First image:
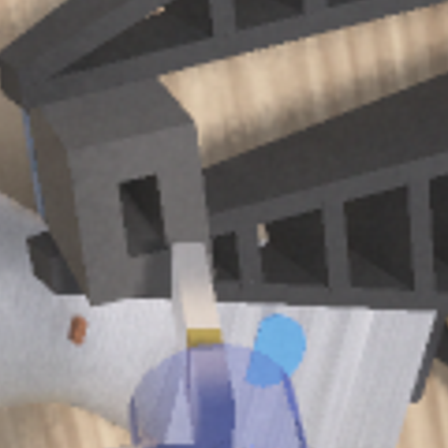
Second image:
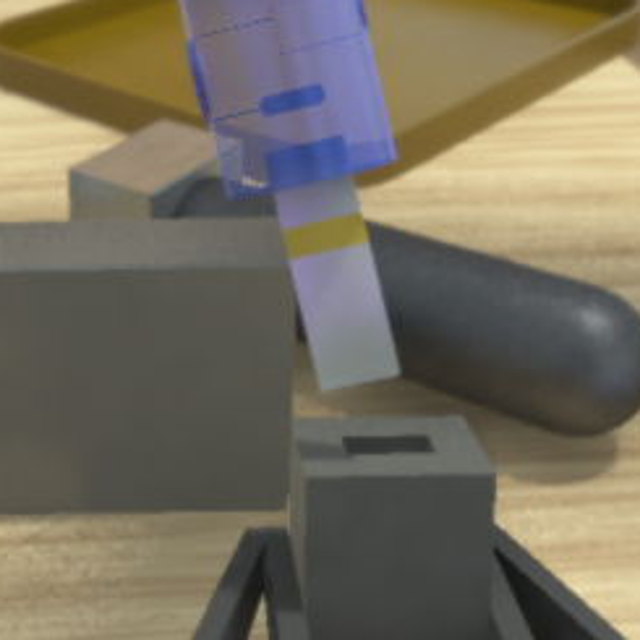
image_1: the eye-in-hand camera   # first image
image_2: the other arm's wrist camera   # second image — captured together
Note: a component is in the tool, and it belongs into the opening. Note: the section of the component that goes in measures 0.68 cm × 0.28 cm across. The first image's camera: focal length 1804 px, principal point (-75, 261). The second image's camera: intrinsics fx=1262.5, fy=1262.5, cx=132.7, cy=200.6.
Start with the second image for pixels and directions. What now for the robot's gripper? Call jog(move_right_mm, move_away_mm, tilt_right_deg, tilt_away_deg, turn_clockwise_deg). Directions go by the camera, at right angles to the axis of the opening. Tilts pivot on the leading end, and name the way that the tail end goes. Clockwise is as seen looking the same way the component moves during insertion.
jog(2.5, 2.2, 14, -9, -5)
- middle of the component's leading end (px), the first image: (186, 271)
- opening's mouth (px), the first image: (142, 216)
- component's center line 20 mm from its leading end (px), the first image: (215, 430)
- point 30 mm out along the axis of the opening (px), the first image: (248, 370)
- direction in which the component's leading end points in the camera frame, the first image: [0.00, -0.63, 0.78]
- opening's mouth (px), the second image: (388, 444)
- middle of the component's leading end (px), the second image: (359, 380)
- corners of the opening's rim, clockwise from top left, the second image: (340, 436), (427, 435), (436, 453), (347, 454)
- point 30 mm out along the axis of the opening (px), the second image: (396, 108)
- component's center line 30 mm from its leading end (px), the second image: (277, 38)
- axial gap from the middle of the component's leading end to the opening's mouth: 6.8 mm
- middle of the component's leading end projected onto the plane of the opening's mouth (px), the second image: (358, 453)
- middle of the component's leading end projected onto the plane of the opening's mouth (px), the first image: (165, 240)
